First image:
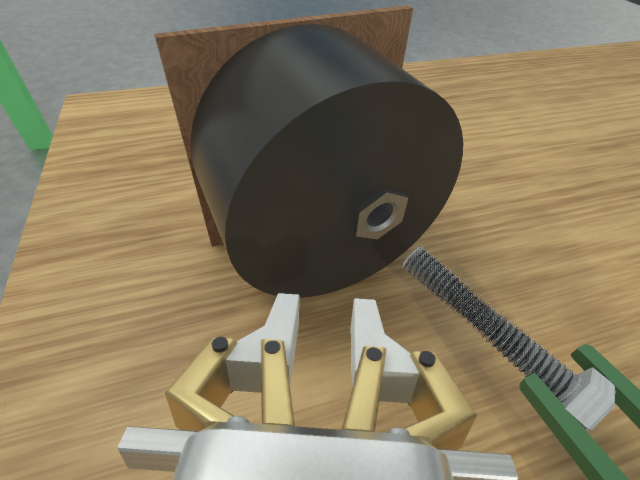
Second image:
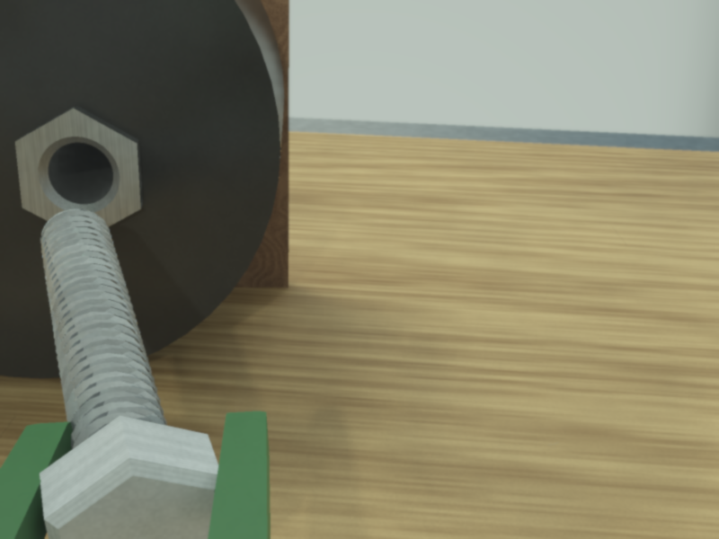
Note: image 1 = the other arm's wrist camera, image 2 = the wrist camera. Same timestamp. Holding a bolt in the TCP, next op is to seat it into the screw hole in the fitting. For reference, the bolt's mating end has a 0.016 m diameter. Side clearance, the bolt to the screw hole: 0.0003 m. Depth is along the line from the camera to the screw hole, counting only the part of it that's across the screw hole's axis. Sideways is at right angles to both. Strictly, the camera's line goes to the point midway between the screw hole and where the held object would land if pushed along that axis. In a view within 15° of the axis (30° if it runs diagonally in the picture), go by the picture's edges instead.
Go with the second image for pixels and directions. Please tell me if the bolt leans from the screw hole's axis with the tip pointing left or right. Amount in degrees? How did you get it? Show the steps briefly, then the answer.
Tip at (75, 237)
50 mm back along its center line: (101, 353)
If it were straight, that would be at (13, 329)
The difference has a component of 79.8 px right
At about 5.47 px/mm, that's 79.8 / 5.47 = 14.6 mm
Its rear end leans asin(14.6 / 50) = 17° that way, so its tip points left
=> 17° left
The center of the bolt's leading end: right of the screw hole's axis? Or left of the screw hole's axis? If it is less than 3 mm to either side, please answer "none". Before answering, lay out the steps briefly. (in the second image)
Tip at (75, 237), screw hole at (79, 175)
Gap along the axis ≈ 25.2 mm
Pushed straight in, it lands at (97, 205)
Its miss has a component of 15.0 px right
Scale that way ≈ 3.94 px/mm
Offset = 15.0 / 3.94 = 3.8 mm
=> right
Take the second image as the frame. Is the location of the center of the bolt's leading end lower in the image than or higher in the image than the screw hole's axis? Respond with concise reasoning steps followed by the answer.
Tip at (75, 237), screw hole at (79, 175)
Gap along the axis ≈ 25.2 mm
Pushed straight in, it lands at (97, 205)
Its miss has a component of 30.0 px down in the image
Scale that way ≈ 3.75 px/mm
Offset = 30.0 / 3.75 = 8.0 mm
=> lower
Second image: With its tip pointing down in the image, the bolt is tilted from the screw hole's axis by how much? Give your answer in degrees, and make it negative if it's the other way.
-8
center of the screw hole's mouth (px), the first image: (382, 217)
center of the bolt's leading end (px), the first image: (411, 256)
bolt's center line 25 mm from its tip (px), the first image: (449, 289)
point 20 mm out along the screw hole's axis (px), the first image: (402, 242)
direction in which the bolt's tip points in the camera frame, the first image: [-0.67, -0.63, 0.39]
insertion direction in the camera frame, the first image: [-0.43, -0.67, 0.60]
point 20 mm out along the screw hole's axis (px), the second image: (60, 198)
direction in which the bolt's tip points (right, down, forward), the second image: [-0.35, -0.46, 0.81]
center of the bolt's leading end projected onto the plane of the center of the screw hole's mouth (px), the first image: (386, 225)
